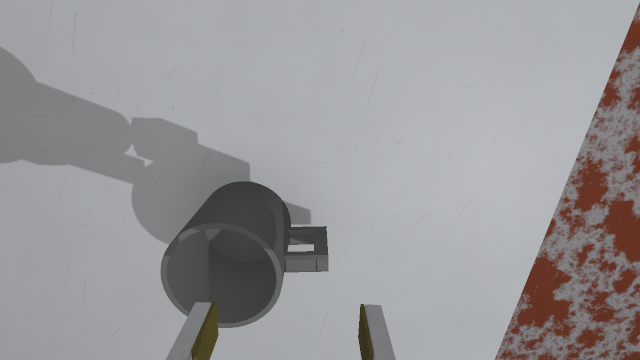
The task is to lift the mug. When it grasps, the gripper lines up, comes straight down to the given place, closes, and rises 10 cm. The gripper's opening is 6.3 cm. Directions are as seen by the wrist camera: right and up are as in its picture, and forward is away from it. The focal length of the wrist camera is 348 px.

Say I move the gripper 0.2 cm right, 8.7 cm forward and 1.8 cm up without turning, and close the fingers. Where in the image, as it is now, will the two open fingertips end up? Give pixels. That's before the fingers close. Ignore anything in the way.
(257, 242) and (348, 243)

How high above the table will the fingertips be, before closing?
3.6 cm

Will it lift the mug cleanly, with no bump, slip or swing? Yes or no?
Yes

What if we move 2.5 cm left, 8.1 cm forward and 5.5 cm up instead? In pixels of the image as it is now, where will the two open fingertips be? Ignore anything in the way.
(215, 189) and (308, 191)
